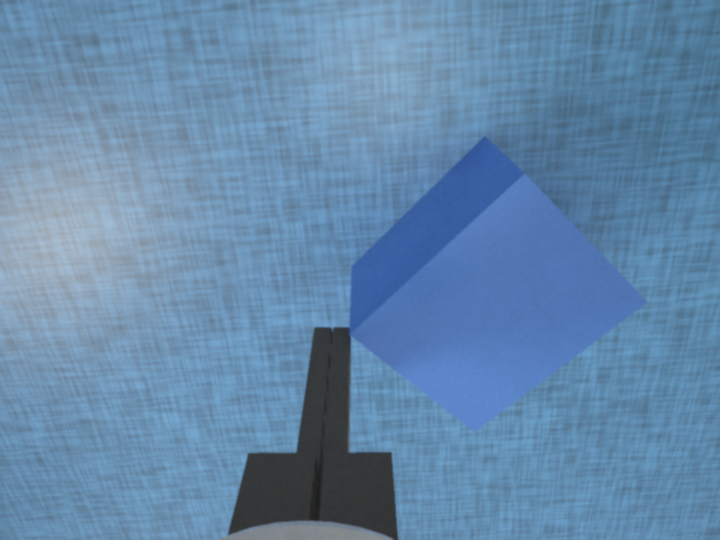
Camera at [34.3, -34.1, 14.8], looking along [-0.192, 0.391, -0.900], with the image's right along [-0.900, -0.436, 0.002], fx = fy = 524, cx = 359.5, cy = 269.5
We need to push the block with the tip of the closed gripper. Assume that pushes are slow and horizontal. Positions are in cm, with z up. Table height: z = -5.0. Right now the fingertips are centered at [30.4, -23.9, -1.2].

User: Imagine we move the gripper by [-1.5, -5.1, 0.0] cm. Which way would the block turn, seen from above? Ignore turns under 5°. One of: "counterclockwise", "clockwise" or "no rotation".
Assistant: clockwise

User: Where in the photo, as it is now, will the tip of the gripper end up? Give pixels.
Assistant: [436, 247]

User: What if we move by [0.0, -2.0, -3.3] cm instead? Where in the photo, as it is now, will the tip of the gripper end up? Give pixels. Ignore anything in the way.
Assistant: [356, 264]
